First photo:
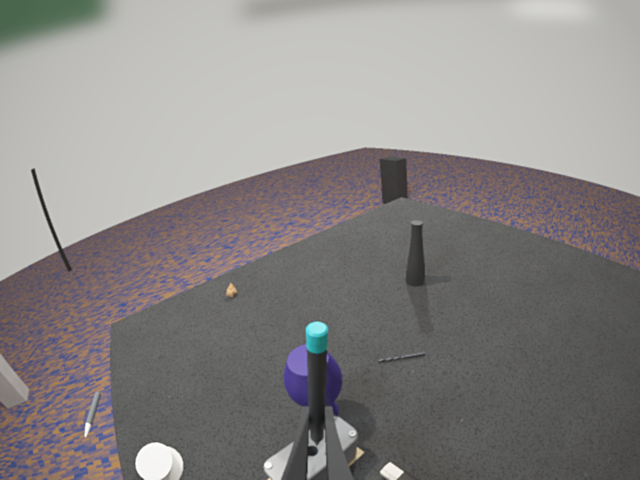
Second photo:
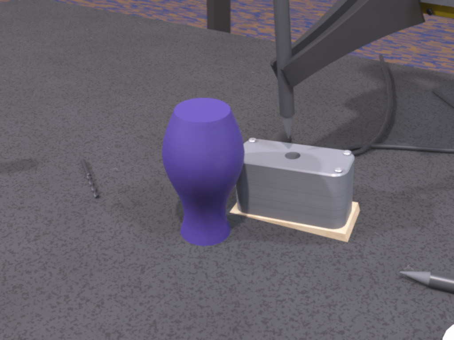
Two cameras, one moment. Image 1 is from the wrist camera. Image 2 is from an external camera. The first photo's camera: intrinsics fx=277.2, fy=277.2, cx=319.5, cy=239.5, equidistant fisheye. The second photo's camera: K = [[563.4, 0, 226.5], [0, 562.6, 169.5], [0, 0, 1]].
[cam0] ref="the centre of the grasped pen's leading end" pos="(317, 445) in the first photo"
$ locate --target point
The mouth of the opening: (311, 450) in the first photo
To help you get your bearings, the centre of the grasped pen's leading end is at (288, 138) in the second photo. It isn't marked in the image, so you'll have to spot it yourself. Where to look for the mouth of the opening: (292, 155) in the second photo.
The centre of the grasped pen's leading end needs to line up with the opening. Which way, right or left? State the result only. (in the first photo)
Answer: left
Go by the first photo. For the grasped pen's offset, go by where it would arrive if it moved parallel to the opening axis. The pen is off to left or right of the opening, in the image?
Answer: Right
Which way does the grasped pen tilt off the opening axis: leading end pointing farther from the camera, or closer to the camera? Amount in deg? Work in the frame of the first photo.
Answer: farther, 2 deg
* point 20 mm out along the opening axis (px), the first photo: (308, 440)
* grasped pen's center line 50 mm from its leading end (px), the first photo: (317, 413)
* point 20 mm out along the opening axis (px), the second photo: (292, 127)
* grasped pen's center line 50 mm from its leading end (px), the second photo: (284, 61)
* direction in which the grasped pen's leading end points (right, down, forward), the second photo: [0.10, 0.90, 0.42]
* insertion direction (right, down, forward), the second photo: [0.07, 0.86, 0.50]
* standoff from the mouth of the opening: 1.05 cm
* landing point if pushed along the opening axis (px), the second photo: (288, 152)
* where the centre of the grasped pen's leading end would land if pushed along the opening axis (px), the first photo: (318, 450)
